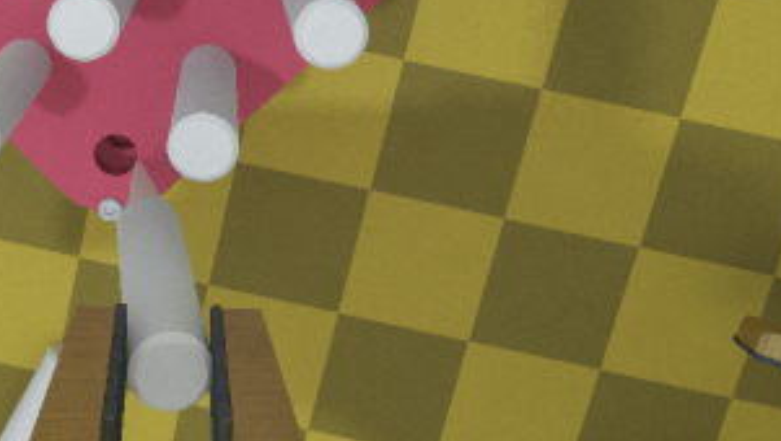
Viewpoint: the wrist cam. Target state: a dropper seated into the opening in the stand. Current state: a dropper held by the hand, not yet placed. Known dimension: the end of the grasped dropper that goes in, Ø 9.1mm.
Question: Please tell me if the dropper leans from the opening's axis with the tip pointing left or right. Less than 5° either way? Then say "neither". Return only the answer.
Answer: left
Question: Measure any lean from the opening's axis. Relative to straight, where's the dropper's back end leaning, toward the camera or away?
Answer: It's leaning toward the camera.
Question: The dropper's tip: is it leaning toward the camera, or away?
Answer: away
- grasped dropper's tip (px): (139, 166)
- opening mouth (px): (115, 155)
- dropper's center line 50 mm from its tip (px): (152, 253)
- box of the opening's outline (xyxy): [94, 134, 137, 175]
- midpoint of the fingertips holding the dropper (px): (168, 343)
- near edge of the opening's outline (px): (121, 135)
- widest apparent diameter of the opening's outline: 43 px
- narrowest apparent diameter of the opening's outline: 41 px
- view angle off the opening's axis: 18.5°
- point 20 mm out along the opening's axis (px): (105, 185)
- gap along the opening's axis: 0.0014 m
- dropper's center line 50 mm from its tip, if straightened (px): (116, 256)
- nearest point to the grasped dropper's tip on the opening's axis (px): (114, 157)
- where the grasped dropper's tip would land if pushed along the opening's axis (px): (139, 163)
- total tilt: 7.2°
